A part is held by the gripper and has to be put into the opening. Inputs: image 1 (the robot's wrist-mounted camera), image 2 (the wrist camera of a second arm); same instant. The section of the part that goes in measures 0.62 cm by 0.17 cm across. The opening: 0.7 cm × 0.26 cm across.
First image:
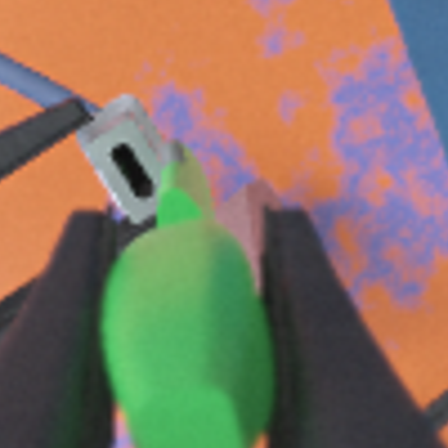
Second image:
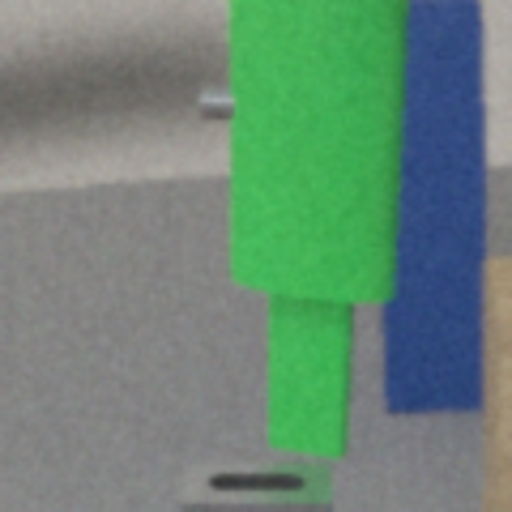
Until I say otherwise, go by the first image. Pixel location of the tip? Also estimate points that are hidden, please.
[188, 175]

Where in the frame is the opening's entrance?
[133, 171]

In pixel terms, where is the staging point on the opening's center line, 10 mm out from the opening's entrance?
[134, 182]

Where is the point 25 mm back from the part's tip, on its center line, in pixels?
[188, 217]

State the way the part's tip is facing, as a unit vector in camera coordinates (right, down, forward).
[0.01, -0.23, 0.97]

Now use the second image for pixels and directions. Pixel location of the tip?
[307, 448]

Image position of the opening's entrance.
[256, 482]

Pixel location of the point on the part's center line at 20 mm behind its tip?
[313, 197]

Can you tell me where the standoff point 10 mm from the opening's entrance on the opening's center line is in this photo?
[256, 353]

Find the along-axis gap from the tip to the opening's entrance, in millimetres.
0.3

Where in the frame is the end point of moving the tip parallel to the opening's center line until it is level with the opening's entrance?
[307, 451]

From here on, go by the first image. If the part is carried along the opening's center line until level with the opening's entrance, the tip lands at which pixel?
[188, 175]

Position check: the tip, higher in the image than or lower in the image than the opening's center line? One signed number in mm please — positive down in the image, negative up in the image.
0.5

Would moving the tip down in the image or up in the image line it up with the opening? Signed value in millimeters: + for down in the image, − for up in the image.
-0.5

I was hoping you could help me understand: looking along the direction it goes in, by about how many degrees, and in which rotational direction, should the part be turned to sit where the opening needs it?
17° counterclockwise

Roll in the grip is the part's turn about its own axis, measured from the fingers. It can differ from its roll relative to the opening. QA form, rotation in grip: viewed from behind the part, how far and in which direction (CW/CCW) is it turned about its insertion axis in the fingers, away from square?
14° CCW

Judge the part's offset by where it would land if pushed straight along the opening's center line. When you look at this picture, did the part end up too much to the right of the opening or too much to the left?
right

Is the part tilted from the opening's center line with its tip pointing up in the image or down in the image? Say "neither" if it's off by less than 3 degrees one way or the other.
neither

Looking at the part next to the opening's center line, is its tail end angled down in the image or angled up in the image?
down

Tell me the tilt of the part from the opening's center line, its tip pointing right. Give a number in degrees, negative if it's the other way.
4

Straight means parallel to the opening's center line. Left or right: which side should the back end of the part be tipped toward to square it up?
Right

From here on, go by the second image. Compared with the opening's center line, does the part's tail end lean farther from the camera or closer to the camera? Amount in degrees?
4 degrees closer
